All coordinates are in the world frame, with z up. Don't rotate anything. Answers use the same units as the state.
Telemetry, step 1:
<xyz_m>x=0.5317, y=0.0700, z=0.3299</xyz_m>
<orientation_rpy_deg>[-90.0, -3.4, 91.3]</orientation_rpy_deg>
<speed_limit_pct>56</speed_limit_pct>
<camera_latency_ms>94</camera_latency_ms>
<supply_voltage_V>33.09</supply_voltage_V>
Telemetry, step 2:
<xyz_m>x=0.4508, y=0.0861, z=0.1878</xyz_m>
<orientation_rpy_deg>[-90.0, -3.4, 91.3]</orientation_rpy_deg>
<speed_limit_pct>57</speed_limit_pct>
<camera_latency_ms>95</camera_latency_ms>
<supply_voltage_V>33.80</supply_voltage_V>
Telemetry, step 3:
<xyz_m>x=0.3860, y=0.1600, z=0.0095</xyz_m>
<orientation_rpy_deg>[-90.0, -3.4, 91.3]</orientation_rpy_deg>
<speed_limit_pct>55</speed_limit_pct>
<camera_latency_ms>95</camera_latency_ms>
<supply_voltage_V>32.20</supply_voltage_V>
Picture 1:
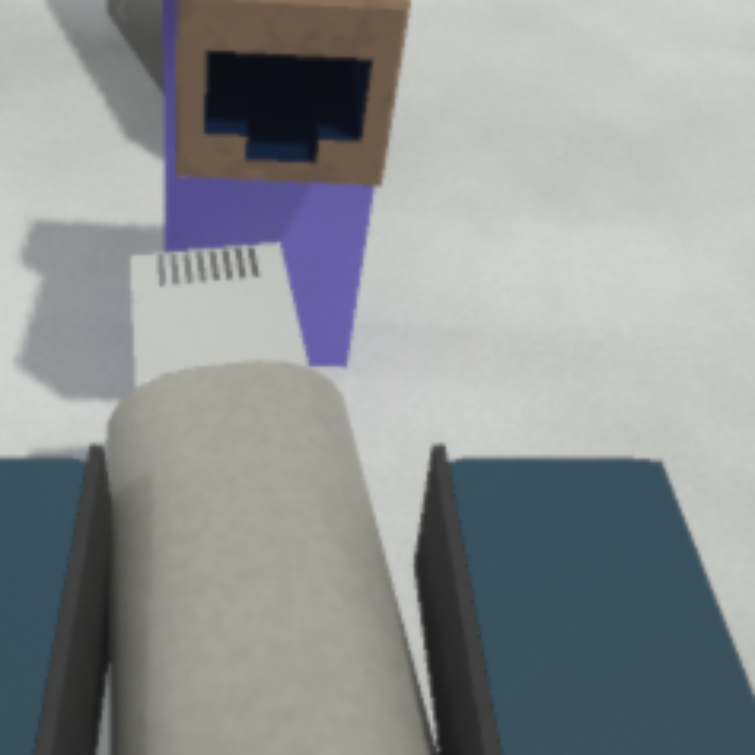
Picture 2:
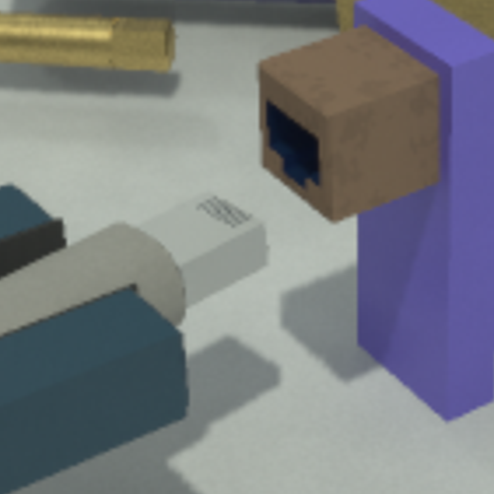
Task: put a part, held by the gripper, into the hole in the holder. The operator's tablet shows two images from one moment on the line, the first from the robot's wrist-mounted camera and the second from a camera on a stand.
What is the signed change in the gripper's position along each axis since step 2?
x=-0.0648, y=0.0739, z=-0.1783
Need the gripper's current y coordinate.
0.1600
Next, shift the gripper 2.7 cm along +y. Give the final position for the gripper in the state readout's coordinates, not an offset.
x=0.3860, y=0.1870, z=0.0095
